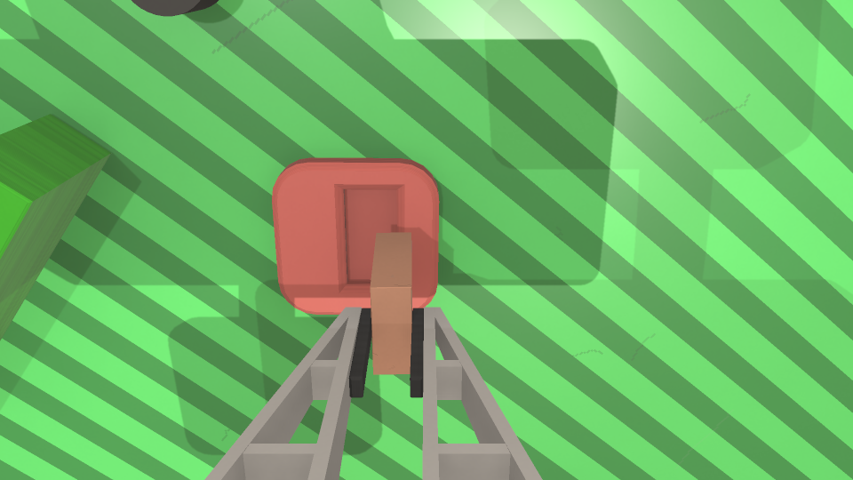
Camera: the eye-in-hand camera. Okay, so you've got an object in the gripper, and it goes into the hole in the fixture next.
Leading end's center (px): (394, 271)
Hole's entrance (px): (370, 241)
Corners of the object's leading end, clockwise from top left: (376, 232), (411, 232), (412, 309), (378, 309)
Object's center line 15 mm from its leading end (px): (393, 301)
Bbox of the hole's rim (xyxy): [342, 191, 397, 287]
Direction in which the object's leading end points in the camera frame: [-0.02, -0.40, 0.92]
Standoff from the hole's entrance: 7.4 mm
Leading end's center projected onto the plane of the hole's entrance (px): (395, 259)
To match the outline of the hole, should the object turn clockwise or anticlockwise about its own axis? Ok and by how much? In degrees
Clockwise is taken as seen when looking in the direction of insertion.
0.4 degrees clockwise
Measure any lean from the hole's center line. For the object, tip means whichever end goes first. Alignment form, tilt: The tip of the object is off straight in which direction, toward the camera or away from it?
The tip is off straight by 1.6° toward the camera.
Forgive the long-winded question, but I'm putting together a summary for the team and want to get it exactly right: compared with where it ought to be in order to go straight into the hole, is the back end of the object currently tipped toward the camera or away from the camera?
Away
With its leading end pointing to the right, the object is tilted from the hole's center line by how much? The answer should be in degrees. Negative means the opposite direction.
-1.5
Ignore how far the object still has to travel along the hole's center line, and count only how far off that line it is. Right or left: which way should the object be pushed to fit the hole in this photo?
It should be pushed to the left.
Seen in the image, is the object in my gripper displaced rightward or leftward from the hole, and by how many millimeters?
Rightward, 7.0 mm
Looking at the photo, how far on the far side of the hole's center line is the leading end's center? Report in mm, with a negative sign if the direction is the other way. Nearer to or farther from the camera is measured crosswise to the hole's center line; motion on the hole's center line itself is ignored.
4.1
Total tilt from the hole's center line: 2.2 degrees
